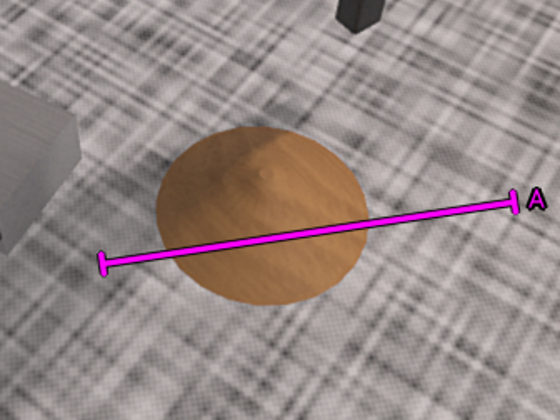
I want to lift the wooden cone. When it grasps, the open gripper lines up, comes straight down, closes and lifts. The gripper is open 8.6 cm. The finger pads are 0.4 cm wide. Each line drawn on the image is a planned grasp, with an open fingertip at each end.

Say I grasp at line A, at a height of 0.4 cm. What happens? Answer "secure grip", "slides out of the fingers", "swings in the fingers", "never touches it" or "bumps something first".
slides out of the fingers
